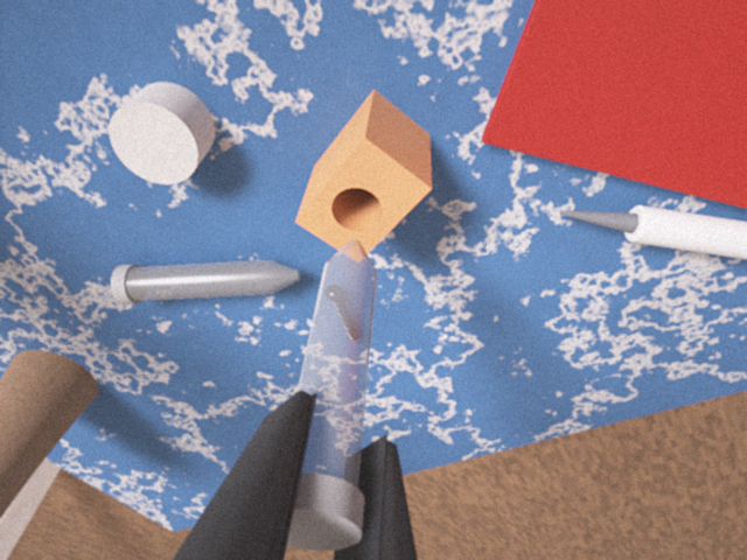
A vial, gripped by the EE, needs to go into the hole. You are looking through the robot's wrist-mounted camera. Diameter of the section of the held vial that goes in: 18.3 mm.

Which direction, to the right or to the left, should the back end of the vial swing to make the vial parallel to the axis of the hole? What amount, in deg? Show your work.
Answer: Leading end at (354, 244)
50 mm back along its center line: (338, 350)
If it were straight, that would be at (338, 345)
The difference has a component of 1.4 px to the right
At about 3.45 px/mm, that's 1.4 / 3.45 = 0.4 mm
Its back end leans asin(0.4 / 50) = 0° that way
So: 0°

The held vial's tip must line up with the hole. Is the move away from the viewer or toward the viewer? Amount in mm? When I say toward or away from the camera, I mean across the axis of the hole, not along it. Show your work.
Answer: Leading end at (354, 244), hole at (356, 210)
Gap along the axis ≈ 16.8 mm
Pushed straight in, it lands at (359, 219)
Its miss has a component of 8.6 px away from the viewer
Scale that way ≈ 2.18 px/mm
Offset = 8.6 / 2.18 = 3.9 mm
So: 3.9 mm toward

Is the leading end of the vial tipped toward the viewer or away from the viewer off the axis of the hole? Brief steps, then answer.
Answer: If it were straight, the vial would be seen about 36° from end-on
It's seen about 38° from end-on
Its back end leans 38 - 36 = 2° away from the viewer, so its leading end points toward the viewer
So: toward

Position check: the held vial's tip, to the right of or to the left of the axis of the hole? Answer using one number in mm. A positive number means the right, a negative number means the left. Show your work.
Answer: Leading end at (354, 244), hole at (356, 210)
Gap along the axis ≈ 16.8 mm
Pushed straight in, it lands at (359, 219)
Its miss has a component of 3.8 px to the right
Scale that way ≈ 2.58 px/mm
Offset = 3.8 / 2.58 = 1.5 mm
So: 1.5
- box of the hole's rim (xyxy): [331, 187, 382, 231]
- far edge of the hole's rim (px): (353, 230)
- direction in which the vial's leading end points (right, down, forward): [0.07, -0.67, 0.74]
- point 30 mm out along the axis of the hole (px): (348, 257)
